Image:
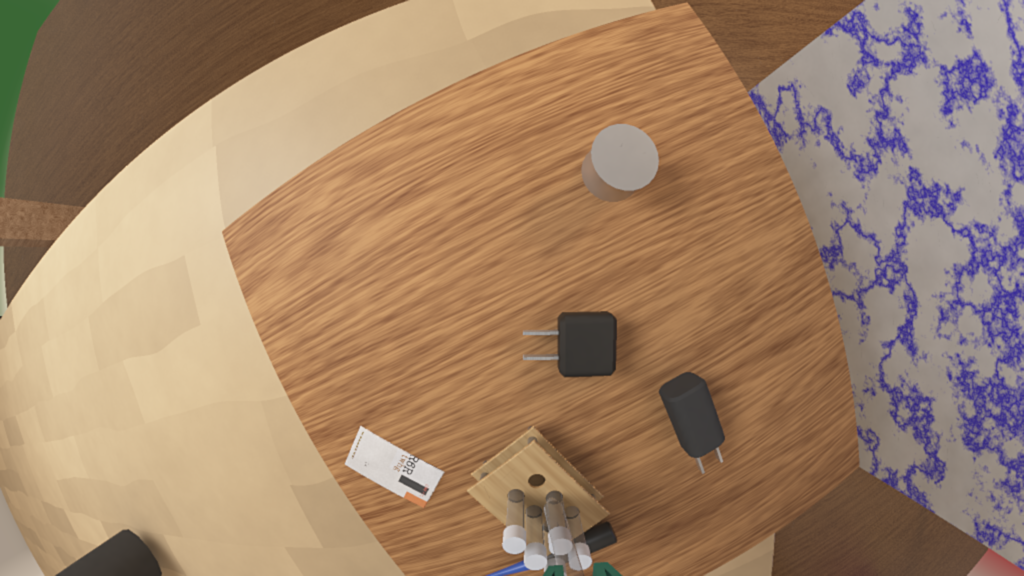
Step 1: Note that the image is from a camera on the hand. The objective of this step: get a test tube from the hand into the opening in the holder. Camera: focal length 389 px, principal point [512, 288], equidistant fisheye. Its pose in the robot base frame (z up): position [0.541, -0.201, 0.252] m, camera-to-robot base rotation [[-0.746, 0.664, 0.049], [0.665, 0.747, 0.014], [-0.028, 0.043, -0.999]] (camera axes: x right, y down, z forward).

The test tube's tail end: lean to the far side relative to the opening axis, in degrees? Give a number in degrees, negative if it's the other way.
0
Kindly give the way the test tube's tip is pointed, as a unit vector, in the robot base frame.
[0.07, -0.04, -1.00]
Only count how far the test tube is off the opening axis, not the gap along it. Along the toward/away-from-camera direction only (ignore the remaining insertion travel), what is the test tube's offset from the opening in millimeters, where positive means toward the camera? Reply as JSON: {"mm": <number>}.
{"mm": 1.4}
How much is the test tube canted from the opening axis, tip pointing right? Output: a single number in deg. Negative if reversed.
-4
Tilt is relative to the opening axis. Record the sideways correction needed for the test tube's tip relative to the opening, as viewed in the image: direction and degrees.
Right, 4°
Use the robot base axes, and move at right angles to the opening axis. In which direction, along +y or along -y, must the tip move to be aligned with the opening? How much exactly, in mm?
2.3 mm -y
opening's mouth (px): [536, 481]
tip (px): [550, 499]
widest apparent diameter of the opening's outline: 18 px
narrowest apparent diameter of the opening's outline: 15 px
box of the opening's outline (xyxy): [528, 473, 545, 488]
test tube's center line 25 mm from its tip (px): [559, 531]
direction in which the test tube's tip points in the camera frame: [-0.05, -0.03, 1.00]
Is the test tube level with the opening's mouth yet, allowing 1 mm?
no
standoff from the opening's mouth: 19.7 mm
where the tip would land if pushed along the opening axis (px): [548, 477]
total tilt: 4 degrees
